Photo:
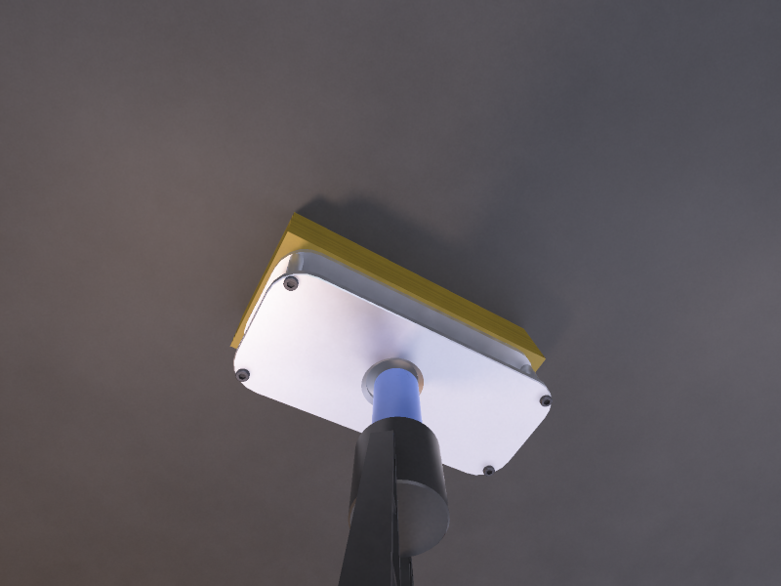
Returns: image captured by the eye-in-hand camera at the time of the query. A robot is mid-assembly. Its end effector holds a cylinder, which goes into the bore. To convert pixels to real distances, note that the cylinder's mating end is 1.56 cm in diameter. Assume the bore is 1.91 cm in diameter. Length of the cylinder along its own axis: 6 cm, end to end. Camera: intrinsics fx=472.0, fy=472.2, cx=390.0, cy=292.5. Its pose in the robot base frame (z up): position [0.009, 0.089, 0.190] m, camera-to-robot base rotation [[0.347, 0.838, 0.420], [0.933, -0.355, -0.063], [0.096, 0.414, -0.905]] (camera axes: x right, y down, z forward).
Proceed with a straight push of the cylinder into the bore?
Not yet. Tilt the cylinder's tail end 4.9° right and 4.6° away from the camera, pivoting on its tip. Move the cylinder 2.0 mm away from the camera. Then guide it straight in.
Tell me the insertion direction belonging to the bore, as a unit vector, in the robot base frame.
[0.00, 0.00, -1.00]
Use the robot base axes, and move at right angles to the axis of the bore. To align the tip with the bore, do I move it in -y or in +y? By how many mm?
-y, 1.6 mm
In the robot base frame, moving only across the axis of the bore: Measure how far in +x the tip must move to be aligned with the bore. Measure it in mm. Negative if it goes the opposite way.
1.7
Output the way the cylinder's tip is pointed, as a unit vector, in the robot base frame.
[0.10, 0.07, -0.99]
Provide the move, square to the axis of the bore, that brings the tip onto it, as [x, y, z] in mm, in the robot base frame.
[1.7, -1.6, 0.0]
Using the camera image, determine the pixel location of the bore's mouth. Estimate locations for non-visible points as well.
(392, 384)
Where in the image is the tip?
(396, 384)
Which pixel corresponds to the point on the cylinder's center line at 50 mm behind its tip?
(398, 490)
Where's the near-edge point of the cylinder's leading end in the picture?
(393, 370)
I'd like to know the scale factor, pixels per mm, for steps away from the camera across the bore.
2.3
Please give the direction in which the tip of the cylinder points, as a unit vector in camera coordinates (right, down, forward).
[0.00, -0.35, 0.94]
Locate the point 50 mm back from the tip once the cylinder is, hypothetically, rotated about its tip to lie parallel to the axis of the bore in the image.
(417, 500)
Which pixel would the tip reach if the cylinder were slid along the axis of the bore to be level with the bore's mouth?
(395, 379)
